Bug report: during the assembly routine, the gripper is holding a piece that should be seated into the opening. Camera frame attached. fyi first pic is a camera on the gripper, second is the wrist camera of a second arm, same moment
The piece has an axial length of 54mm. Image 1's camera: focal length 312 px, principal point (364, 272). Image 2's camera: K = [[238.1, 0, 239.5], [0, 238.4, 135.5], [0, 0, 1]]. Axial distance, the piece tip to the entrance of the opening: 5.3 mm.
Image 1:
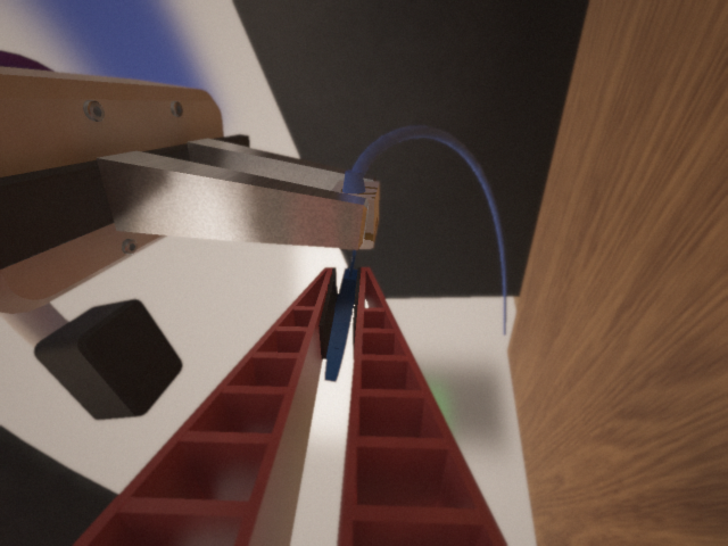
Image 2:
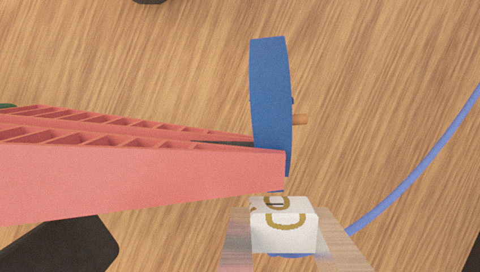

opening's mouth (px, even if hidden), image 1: (354, 238)
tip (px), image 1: (354, 252)
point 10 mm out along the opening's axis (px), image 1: (354, 264)
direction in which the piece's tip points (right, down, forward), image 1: [0.19, -0.90, -0.39]
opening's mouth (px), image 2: (274, 204)
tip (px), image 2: (275, 191)
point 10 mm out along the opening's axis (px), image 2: (275, 180)
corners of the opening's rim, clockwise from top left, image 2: (265, 203), (283, 203), (283, 205), (266, 205)
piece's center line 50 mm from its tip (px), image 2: (267, 54)
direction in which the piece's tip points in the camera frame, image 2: [0.11, 0.90, 0.42]
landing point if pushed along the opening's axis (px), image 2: (274, 204)
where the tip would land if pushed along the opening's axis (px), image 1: (354, 238)

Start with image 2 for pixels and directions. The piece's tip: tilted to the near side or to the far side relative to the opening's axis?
far side

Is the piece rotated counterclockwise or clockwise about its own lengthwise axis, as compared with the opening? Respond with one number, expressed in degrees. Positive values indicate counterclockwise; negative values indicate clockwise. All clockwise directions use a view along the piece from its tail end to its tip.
-4.5

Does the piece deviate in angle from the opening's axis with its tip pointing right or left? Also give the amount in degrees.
right, 4.4°

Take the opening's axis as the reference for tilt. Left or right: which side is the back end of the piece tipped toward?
Left

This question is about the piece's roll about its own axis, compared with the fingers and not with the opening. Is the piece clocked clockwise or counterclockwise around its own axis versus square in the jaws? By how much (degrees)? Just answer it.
clockwise, 0.5°

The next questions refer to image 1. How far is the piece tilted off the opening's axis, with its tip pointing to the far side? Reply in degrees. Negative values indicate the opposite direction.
+4.8

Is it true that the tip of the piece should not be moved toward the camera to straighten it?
No
